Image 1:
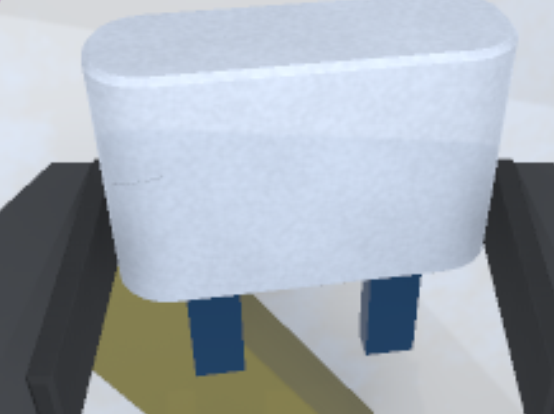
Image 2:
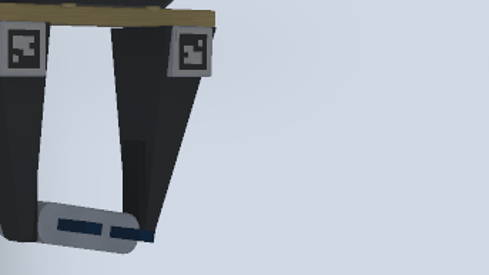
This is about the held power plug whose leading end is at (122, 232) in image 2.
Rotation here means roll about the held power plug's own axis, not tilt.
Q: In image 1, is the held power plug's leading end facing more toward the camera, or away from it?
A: Away

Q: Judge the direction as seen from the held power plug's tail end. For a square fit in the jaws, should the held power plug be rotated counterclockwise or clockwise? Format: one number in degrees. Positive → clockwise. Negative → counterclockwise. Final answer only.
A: 9.4

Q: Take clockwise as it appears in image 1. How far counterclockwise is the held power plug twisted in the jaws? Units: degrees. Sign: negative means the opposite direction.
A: 9.4
